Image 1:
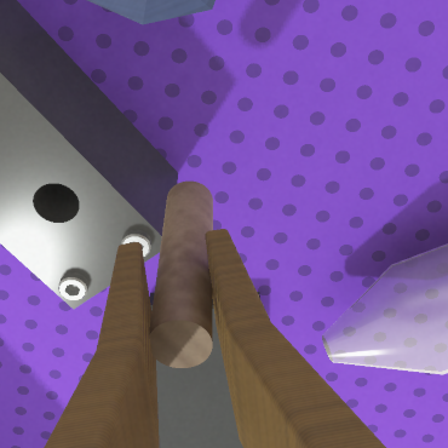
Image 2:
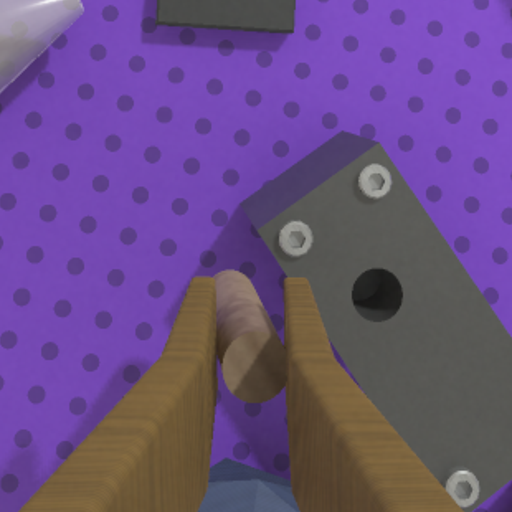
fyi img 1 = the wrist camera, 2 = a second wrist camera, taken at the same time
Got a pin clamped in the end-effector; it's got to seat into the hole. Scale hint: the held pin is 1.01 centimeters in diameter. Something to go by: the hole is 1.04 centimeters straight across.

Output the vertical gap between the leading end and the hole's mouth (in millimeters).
1 mm
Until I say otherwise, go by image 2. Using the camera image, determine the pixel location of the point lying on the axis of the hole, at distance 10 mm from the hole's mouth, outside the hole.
(392, 310)
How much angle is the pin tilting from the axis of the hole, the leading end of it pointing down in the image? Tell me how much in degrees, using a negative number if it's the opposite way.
1
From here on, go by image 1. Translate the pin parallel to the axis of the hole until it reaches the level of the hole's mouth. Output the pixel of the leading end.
(190, 197)
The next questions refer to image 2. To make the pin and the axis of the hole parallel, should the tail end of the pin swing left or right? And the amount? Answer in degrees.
0°
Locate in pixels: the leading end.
(229, 296)
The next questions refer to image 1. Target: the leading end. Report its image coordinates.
(189, 200)
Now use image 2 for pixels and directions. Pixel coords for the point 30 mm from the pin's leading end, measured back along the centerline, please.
(249, 348)
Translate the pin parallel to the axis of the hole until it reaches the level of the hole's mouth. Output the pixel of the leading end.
(229, 294)
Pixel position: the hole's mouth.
(377, 294)
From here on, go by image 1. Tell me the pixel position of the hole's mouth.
(56, 203)
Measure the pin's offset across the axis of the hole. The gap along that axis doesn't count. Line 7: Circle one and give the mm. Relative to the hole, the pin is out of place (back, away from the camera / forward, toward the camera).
Forward, toward the camera, 10 mm
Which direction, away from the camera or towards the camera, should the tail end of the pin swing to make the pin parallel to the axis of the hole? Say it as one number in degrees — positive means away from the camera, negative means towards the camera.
-1
